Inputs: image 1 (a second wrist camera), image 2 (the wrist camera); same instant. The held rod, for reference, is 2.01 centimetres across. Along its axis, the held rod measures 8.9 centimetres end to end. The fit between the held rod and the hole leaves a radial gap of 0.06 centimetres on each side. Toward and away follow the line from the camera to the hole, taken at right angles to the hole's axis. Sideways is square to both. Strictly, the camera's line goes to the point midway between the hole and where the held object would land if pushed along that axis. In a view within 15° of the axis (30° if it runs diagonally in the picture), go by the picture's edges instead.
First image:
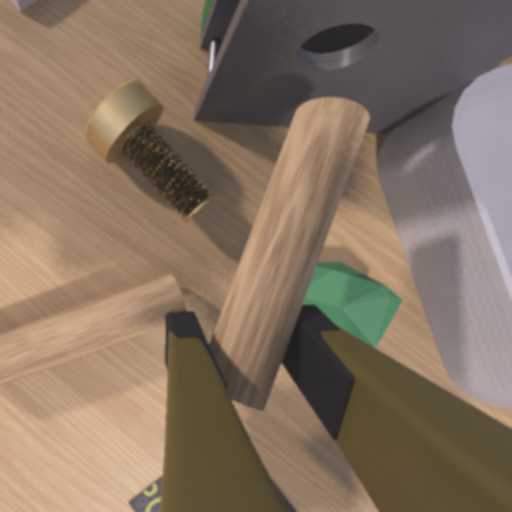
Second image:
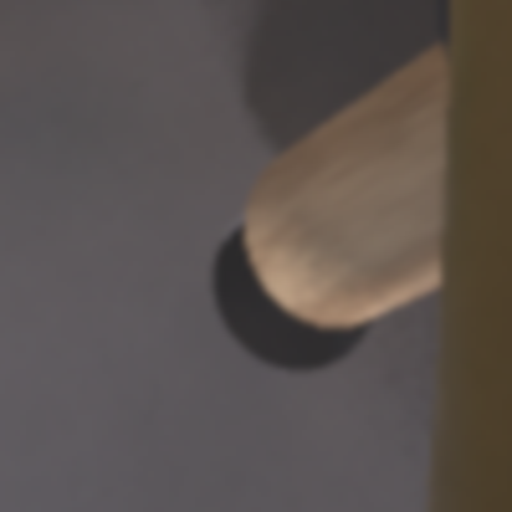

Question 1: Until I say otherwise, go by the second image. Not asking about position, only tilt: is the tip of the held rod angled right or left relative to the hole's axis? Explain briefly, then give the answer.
Tip at (325, 234)
20 mm back along its center line: (408, 186)
If it were straight, that would be at (359, 181)
The difference has a component of 50.9 px right
At about 9.43 px/mm, that's 50.9 / 9.43 = 5.4 mm
Its tail end leans asin(5.4 / 20) = 16° that way, so its tip points left
=> Left
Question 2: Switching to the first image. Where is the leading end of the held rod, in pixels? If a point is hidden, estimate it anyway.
(330, 118)
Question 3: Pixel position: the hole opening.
(335, 49)
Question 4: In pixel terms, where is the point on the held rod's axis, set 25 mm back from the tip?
(302, 194)
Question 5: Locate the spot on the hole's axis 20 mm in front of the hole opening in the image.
(330, 112)
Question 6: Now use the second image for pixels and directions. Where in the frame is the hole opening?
(295, 282)
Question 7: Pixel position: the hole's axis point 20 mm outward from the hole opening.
(322, 239)
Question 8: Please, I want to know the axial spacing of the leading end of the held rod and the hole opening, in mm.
21.7
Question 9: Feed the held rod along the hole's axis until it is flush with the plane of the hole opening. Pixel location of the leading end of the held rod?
(295, 281)
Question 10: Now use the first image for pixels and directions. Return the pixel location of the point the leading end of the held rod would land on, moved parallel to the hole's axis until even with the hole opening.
(335, 49)
